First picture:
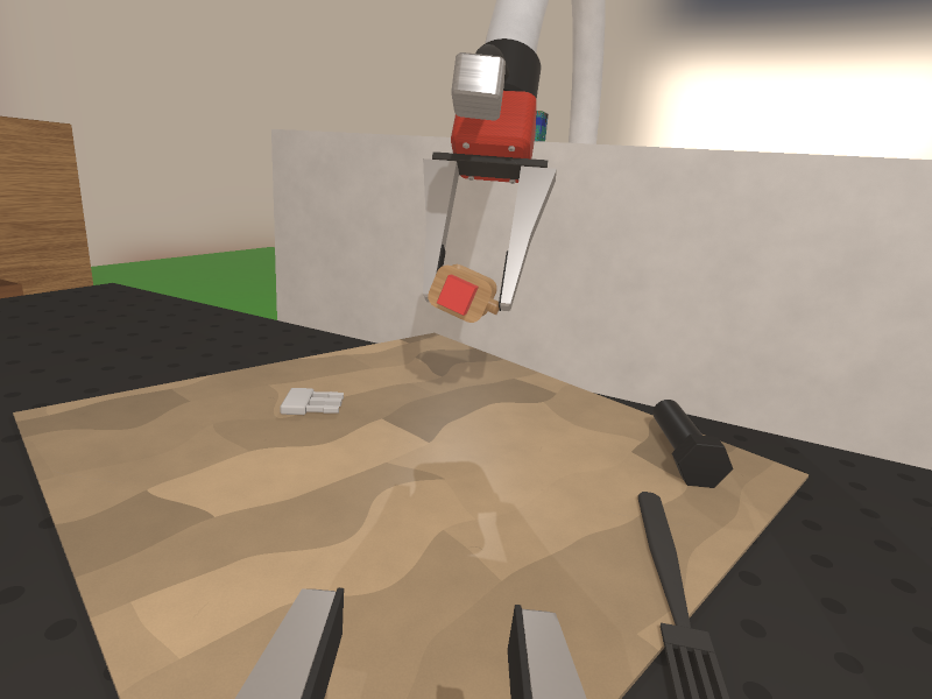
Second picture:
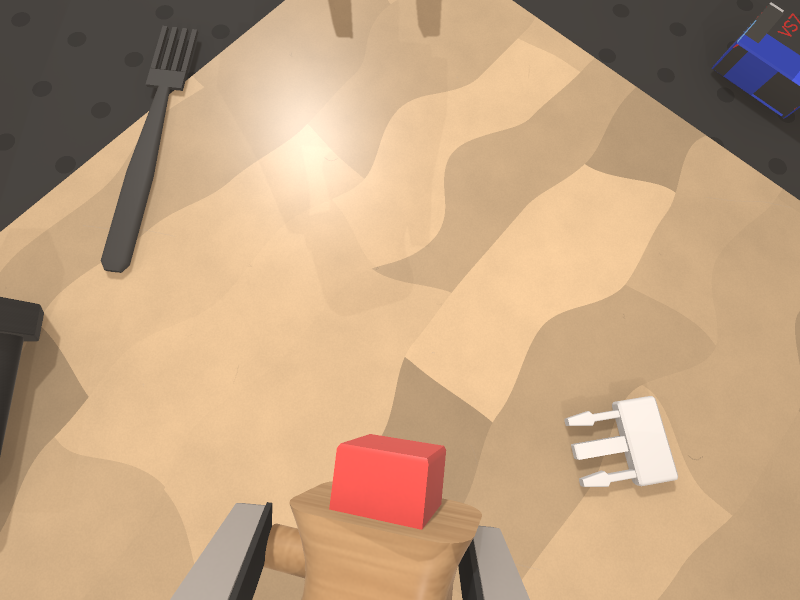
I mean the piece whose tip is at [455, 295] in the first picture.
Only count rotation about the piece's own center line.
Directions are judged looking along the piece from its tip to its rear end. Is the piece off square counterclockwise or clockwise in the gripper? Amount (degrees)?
clockwise, 18 degrees

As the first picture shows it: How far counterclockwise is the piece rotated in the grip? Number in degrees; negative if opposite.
-18
